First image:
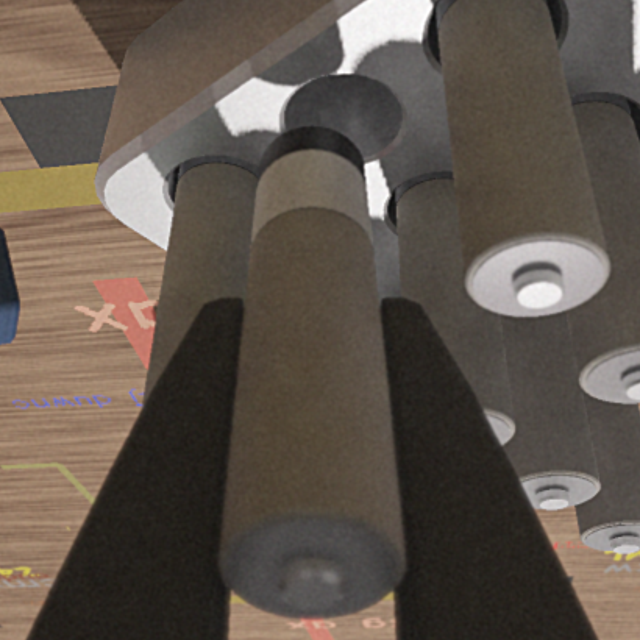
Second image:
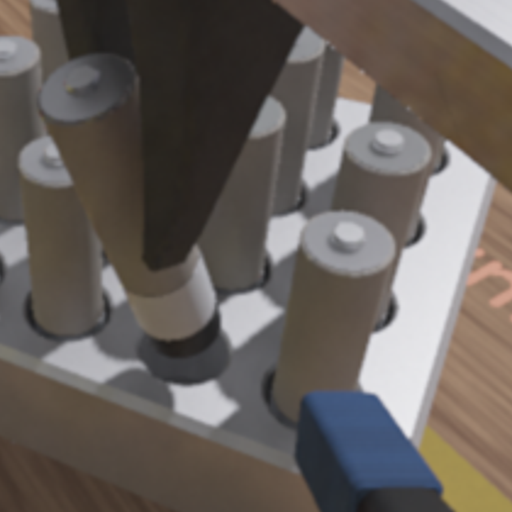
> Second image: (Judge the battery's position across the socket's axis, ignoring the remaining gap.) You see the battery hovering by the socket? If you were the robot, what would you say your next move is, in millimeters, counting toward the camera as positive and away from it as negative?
-3.7 mm
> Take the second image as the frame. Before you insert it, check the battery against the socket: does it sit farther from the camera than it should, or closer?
Closer
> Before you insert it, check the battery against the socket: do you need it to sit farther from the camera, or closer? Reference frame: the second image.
Farther
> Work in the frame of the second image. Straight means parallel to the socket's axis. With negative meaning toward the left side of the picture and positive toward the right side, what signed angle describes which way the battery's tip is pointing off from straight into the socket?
+15°
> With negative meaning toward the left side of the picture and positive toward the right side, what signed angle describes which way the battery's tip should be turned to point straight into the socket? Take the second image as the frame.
-15°
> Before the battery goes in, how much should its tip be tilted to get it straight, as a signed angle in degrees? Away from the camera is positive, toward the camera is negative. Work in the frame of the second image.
-7°
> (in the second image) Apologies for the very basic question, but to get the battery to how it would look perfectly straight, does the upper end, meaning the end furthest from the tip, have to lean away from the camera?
Yes
